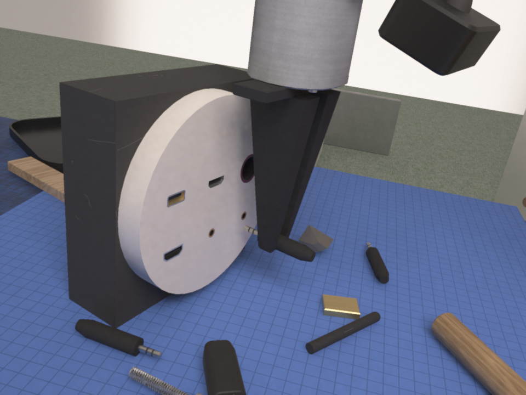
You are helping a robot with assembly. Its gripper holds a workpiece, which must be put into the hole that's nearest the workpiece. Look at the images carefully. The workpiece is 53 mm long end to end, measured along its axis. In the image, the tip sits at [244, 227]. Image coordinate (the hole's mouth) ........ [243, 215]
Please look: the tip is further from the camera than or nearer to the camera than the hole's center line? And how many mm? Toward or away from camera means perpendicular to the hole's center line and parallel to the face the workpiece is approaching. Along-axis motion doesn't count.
2 mm nearer
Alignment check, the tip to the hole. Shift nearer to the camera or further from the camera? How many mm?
2 mm further
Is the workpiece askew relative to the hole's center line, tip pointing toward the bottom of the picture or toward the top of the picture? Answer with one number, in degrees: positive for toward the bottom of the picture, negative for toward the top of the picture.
0.0
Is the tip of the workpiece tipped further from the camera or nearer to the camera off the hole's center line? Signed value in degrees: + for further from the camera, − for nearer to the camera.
0.0
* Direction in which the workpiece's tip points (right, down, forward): [-0.82, -0.32, 0.46]
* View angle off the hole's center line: 61.1 deg
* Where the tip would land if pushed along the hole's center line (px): [238, 224]
